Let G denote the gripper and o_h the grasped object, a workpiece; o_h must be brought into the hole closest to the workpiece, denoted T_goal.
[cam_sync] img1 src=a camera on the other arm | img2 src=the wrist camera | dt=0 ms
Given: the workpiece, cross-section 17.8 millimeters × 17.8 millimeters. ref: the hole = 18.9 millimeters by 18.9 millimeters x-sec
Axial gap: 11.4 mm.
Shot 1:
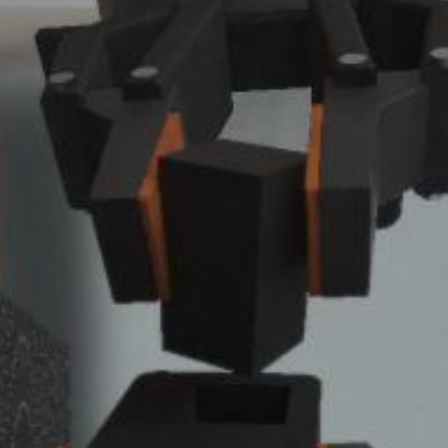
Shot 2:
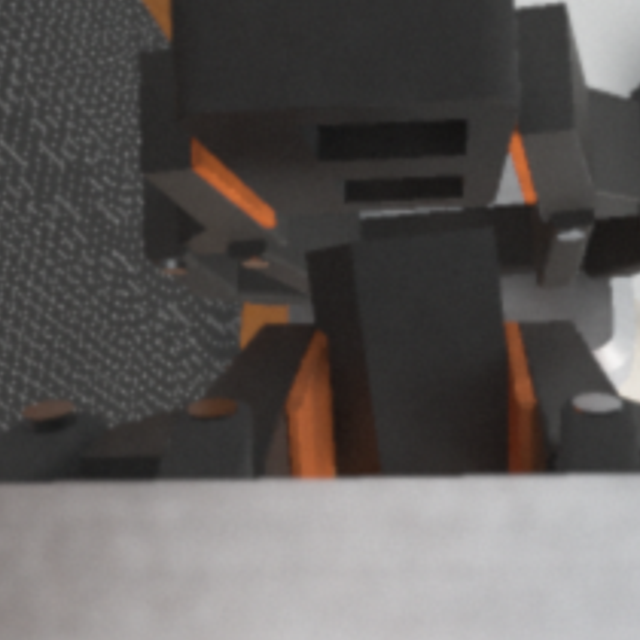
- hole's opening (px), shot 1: [236, 402]
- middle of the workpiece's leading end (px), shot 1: [234, 345]
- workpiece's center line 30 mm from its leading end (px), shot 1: [240, 161]
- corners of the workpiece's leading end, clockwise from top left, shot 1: [161, 350], [218, 317], [304, 340], [252, 378]
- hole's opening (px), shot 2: [388, 142]
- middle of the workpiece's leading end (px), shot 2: [395, 239]
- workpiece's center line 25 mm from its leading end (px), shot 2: [421, 440]
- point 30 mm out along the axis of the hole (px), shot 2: [401, 392]
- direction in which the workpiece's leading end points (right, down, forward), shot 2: [-0.12, -0.99, -0.12]
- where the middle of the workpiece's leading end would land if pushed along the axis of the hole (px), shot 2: [390, 146]
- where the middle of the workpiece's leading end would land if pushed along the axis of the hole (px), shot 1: [236, 407]
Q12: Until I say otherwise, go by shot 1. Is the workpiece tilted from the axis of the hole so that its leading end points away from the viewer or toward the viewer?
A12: away
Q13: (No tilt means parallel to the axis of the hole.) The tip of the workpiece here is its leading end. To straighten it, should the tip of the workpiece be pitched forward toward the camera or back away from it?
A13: The tip should be pitched forward toward the camera.
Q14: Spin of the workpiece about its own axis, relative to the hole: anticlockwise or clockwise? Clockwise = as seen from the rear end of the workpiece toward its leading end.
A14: clockwise
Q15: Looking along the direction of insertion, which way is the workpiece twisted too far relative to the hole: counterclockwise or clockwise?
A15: clockwise
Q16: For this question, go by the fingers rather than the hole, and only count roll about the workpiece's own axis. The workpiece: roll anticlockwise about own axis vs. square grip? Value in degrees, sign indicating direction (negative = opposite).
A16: -25
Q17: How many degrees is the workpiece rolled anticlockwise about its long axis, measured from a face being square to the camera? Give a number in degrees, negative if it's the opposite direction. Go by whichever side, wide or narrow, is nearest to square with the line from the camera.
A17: -31
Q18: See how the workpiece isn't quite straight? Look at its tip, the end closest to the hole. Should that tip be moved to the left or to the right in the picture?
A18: Right
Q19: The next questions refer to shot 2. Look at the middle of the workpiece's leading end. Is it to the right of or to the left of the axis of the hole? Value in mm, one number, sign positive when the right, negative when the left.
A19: 0
